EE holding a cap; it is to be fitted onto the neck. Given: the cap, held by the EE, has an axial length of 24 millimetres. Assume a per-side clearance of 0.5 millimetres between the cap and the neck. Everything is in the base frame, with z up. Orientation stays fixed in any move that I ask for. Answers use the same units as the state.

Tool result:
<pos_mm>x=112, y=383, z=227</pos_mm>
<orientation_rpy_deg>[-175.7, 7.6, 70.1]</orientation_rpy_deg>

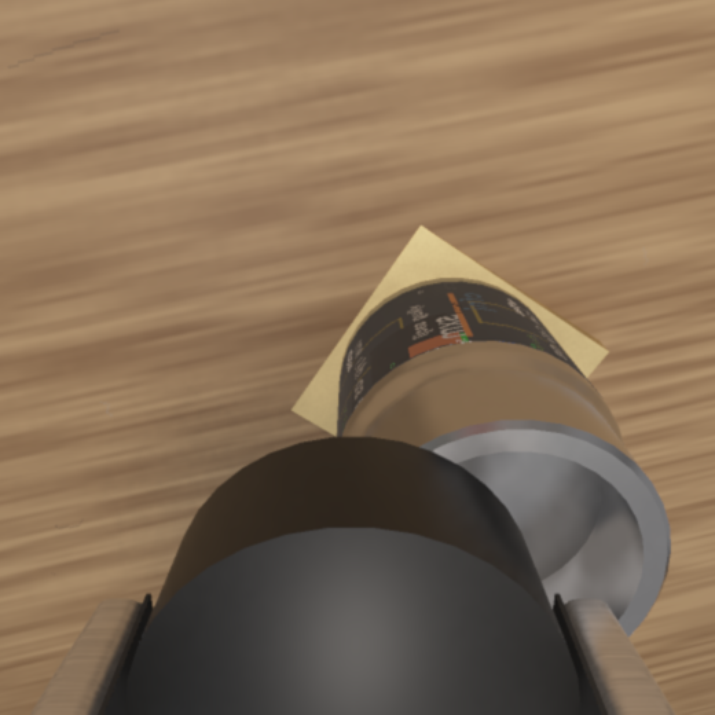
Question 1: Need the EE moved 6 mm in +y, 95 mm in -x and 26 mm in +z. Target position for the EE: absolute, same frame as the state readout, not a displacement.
x=17, y=389, z=253
